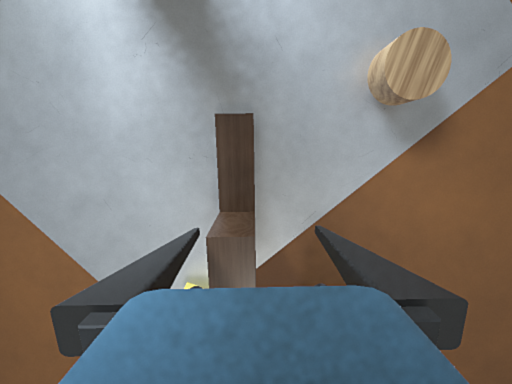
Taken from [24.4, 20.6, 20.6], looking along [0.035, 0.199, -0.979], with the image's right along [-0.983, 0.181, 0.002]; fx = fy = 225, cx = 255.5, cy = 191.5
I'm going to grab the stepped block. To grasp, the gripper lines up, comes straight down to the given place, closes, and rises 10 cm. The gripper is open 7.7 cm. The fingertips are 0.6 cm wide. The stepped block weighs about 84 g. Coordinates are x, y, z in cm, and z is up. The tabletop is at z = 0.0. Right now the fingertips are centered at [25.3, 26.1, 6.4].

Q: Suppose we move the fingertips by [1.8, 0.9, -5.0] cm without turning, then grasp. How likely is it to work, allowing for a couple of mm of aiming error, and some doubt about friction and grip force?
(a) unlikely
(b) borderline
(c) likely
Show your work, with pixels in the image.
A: Open fingertips: [196, 223] and [281, 221]
Their height above the table: 1.4 cm
Way in: clear.
The fingers overlap it by 5.5 cm from their tips.
Width at the pads: 3.1 cm
Once gripped, the pads press on it head-on.
Weight: about 84 g
Center of mass: [236, 226], 0.1 cm horizontally from the middle of where it's gripped
The pads can hold that.
Answer: c

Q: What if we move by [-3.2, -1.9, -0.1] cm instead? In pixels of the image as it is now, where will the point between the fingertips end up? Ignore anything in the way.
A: [300, 194]

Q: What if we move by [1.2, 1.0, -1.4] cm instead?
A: [244, 237]

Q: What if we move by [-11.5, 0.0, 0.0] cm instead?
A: [431, 199]

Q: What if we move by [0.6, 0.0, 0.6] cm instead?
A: [247, 235]

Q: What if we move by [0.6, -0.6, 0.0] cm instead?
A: [247, 222]

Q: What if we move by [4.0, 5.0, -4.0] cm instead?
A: [222, 272]
